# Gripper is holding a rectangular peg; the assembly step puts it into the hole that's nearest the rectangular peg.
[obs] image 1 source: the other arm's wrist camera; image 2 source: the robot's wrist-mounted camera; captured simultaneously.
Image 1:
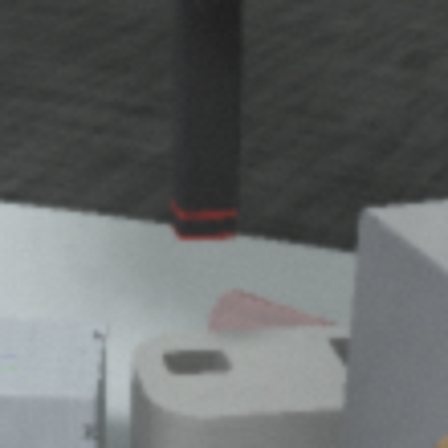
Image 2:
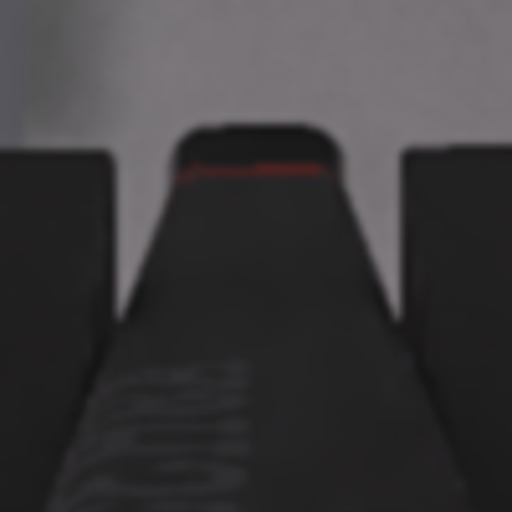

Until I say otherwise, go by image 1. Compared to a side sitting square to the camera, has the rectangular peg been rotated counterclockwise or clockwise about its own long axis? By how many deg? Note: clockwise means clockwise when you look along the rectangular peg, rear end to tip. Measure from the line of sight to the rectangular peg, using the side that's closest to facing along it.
Can't tell exactly from this view: somewhere between 1° counterclockwise and 33° counterclockwise. I'd look again from closer, or from another side.
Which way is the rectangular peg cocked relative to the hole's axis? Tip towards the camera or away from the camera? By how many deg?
0°
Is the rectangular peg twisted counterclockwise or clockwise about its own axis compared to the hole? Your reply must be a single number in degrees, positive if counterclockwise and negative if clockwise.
0
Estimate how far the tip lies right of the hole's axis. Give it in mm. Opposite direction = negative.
0
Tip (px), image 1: (203, 231)
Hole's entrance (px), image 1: (197, 361)
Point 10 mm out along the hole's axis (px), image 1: (199, 310)
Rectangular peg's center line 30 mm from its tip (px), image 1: (207, 59)
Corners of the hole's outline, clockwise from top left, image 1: (159, 352), (222, 348), (234, 371), (170, 375)
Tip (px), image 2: (258, 291)
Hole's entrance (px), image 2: (256, 243)
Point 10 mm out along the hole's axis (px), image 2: (256, 264)
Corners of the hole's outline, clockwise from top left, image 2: (166, 124), (346, 122), (347, 363), (165, 366)
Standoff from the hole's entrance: 25 mm
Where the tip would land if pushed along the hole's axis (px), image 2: (257, 236)
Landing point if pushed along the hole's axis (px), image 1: (199, 361)
